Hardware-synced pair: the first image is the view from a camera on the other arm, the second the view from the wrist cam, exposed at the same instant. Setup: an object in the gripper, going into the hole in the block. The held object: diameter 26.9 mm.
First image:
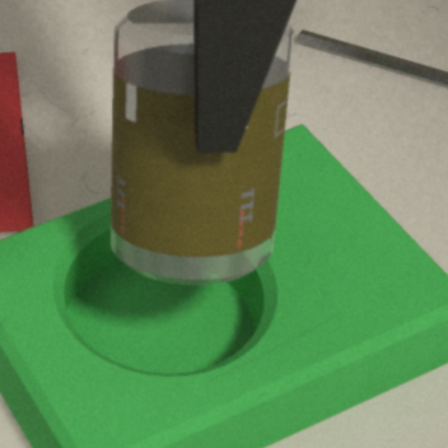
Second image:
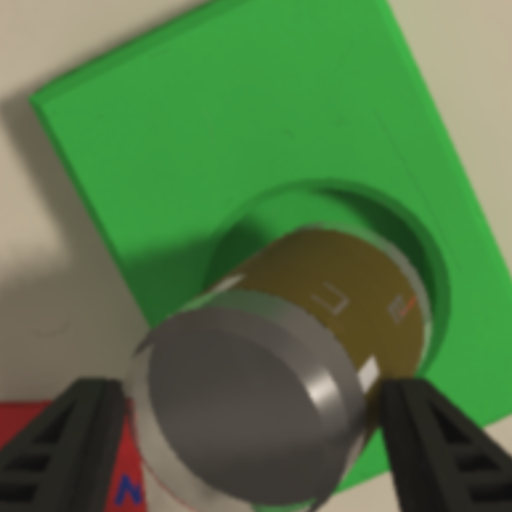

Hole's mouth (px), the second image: [320, 307]
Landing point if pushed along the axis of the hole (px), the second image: [335, 285]
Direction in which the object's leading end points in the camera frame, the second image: [0.39, -0.20, 0.90]
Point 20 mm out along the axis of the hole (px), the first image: [174, 206]
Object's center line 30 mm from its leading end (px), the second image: [258, 396]
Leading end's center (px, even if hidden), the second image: [340, 311]
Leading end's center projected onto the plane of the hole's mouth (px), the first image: [184, 294]

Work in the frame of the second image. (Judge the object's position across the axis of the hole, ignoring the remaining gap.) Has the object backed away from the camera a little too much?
No

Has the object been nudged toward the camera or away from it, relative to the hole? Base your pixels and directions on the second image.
Toward it

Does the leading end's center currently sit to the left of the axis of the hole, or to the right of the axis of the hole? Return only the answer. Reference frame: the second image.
Right

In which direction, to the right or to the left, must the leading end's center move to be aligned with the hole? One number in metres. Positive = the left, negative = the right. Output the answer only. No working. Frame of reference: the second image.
0.0028
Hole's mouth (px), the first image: [164, 285]

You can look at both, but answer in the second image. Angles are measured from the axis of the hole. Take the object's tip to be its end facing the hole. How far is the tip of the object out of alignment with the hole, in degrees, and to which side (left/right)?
22 degrees, right

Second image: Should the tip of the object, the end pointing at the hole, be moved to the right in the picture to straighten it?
No
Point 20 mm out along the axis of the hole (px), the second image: [329, 359]
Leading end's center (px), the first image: [190, 253]

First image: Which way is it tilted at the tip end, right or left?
right

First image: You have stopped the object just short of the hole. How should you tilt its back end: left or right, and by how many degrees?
Right, 4°
